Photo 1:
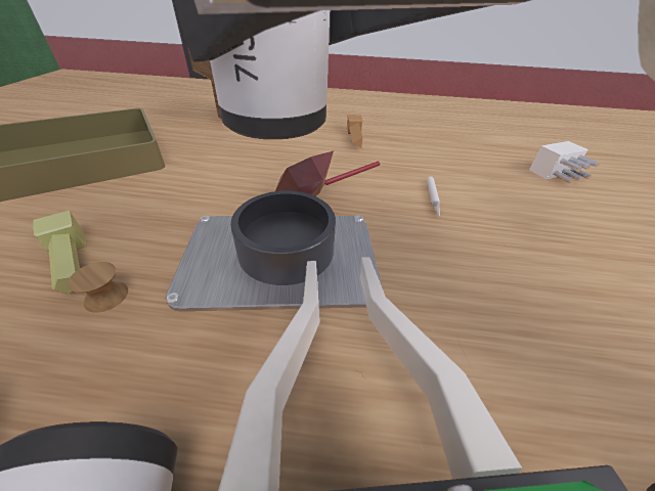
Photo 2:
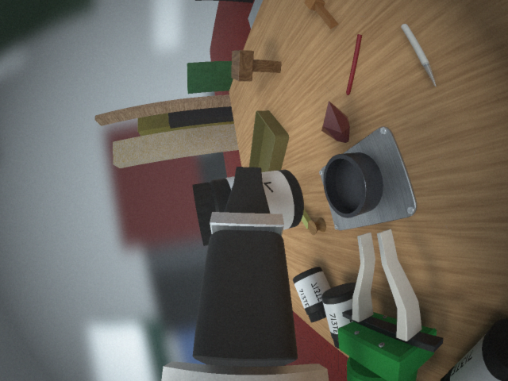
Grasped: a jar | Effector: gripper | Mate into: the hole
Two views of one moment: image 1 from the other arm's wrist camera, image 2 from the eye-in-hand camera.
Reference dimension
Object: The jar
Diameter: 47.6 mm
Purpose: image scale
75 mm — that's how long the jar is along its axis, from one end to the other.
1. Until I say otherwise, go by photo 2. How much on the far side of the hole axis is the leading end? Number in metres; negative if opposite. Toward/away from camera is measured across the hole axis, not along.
0.0006
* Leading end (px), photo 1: (275, 120)
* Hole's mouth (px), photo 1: (284, 217)
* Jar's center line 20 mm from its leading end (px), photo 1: (271, 72)
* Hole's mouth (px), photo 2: (342, 186)
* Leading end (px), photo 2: (290, 198)
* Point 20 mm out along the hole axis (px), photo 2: (325, 189)
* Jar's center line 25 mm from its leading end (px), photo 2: (261, 203)
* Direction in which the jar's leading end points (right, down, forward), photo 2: [0.94, -0.16, 0.30]
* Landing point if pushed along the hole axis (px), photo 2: (341, 187)
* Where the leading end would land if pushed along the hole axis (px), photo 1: (282, 218)
